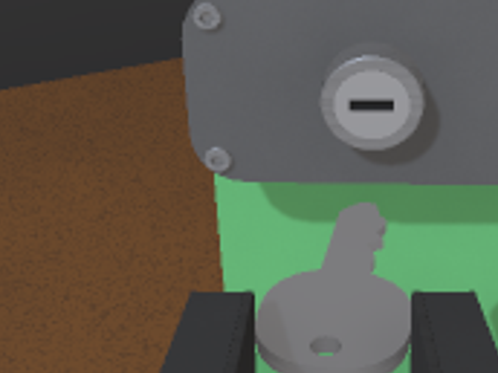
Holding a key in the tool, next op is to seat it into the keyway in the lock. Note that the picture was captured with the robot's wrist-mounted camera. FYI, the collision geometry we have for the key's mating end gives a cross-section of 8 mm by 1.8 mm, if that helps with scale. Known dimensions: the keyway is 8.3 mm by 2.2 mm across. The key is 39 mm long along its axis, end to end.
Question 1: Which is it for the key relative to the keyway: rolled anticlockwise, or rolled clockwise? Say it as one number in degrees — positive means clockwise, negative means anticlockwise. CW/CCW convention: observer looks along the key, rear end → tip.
1

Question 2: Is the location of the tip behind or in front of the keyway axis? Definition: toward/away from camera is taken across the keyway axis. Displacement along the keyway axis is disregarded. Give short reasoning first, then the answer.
Tip at (368,207), keyway at (371,105)
Gap along the axis ≈ 33.0 mm
Pushed straight in, it lands at (375,117)
Its miss has a component of 12.3 px away from the viewer
Scale that way ≈ 4.9 px/mm
Offset = 12.3 / 4.9 = 2.5 mm
Final answer: behind

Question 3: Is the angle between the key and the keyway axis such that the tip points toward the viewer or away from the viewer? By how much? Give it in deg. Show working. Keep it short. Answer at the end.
Tip at (368,207)
30 mm back along its center line: (333,328)
If it were straight, that would be at (358,321)
The difference has a component of 9.9 px away from the viewer
At about 5.97 px/mm, that's 9.9 / 5.97 = 1.7 mm
Its rear end leans asin(1.7 / 30) = 3° that way, so its tip points toward the viewer
Final answer: toward, 3°
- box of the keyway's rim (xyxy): [349, 99, 394, 110]
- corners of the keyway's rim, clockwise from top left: (349,99), (394,100), (394,110), (349,110)
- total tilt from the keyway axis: 7°
